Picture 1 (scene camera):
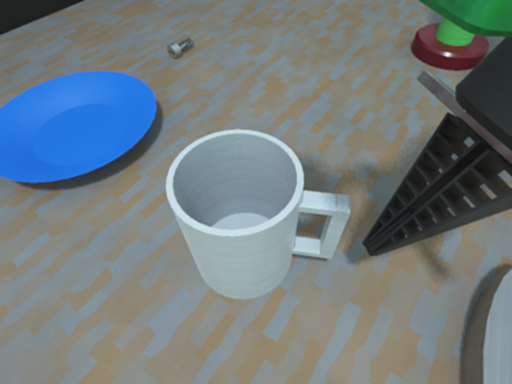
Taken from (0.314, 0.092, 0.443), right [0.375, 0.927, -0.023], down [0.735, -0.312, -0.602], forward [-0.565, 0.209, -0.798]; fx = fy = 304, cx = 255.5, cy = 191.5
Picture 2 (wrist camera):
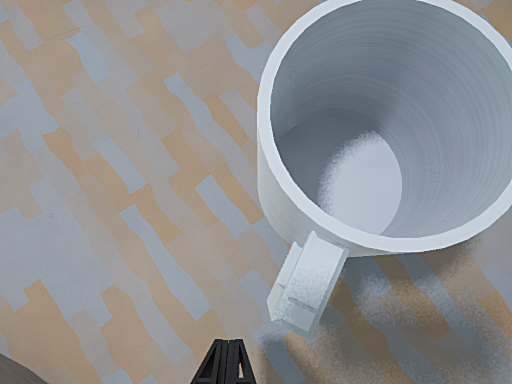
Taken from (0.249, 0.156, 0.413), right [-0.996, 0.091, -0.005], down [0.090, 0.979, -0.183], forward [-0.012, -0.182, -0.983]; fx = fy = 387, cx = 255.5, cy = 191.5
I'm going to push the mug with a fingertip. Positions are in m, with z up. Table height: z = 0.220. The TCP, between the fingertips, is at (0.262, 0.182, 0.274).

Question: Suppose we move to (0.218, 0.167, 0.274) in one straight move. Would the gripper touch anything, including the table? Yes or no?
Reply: Yes

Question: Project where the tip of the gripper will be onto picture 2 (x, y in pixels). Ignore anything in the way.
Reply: (351, 288)

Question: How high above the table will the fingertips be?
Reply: 0.054 m
